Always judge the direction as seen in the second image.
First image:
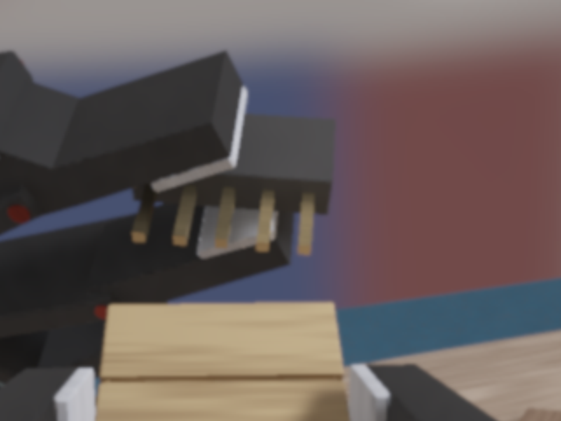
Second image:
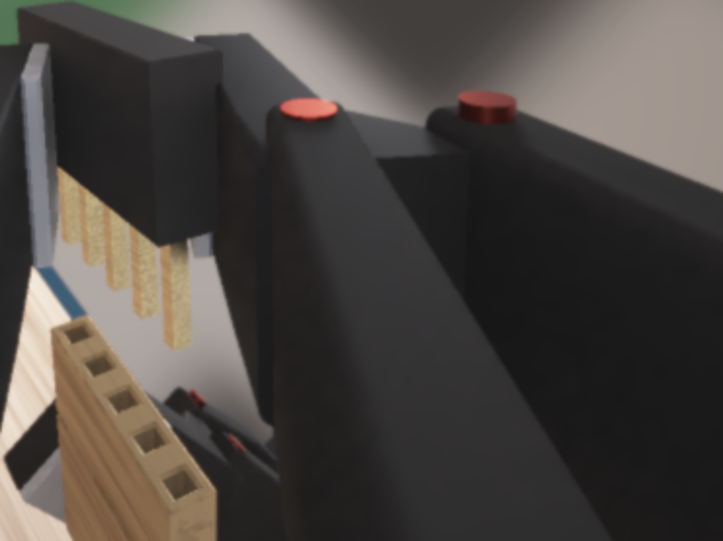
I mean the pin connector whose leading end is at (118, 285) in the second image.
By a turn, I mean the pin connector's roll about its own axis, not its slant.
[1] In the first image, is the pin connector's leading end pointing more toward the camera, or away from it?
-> Toward

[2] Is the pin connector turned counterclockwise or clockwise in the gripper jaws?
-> Counterclockwise
